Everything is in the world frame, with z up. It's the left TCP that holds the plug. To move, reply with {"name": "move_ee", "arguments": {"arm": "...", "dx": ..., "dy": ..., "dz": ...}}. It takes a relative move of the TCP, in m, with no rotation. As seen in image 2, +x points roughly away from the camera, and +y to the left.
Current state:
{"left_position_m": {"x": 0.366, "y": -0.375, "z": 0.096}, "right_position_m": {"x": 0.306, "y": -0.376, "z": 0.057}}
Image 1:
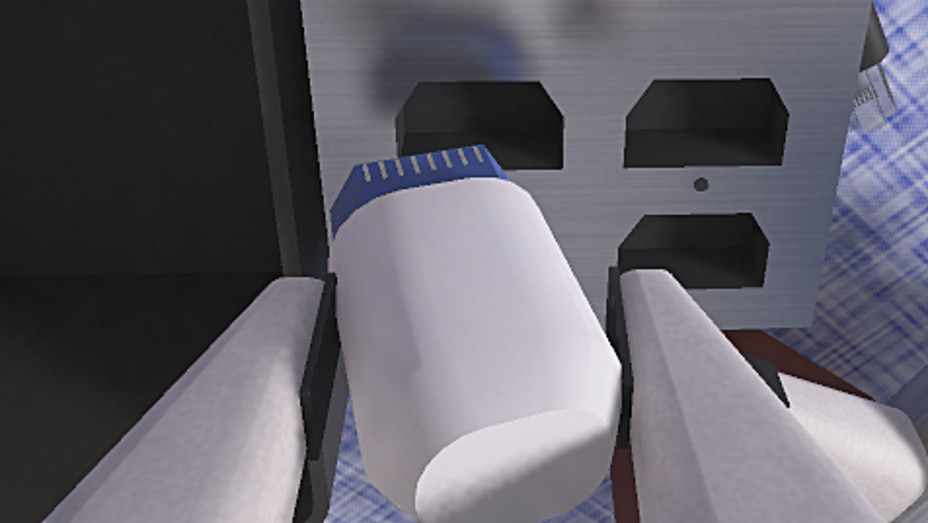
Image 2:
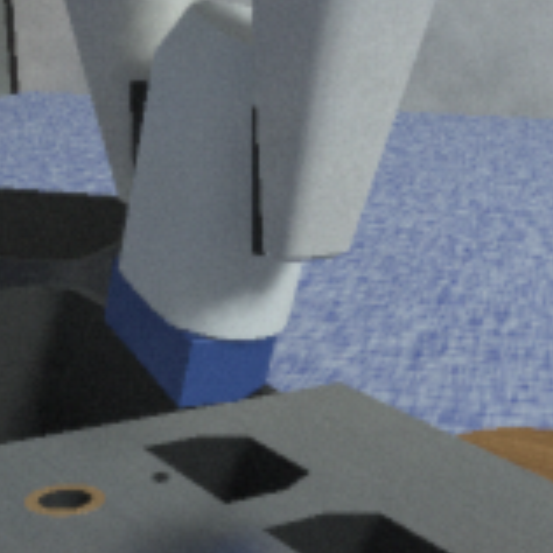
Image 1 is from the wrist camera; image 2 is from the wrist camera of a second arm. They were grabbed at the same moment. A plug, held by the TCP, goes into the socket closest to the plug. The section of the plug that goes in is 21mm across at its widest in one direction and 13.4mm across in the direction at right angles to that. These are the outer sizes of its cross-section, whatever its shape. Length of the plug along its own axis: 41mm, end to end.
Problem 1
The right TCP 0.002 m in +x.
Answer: {"name": "move_ee", "arguments": {"arm": "right", "dx": 0.002, "dy": 0.000, "dz": 0.000}}
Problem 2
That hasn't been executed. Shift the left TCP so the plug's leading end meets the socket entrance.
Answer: {"name": "move_ee", "arguments": {"arm": "left", "dx": -0.004, "dy": -0.005, "dz": -0.012}}
